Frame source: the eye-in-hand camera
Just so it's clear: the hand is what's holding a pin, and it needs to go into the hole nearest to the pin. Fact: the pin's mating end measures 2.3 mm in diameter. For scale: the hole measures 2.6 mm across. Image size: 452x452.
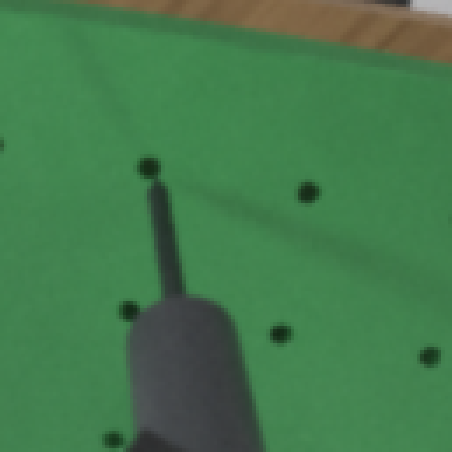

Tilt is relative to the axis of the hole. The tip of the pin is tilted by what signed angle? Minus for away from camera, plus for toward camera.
+3°
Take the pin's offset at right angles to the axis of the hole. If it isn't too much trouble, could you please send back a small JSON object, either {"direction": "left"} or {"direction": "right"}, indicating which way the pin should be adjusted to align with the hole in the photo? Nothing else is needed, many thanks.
{"direction": "left"}
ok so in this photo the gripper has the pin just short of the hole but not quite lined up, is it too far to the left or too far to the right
too far to the right
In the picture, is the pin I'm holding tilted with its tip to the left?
Yes
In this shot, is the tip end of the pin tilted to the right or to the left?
It's tilted to the left.
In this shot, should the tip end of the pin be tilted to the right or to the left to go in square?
It should be tilted to the right.
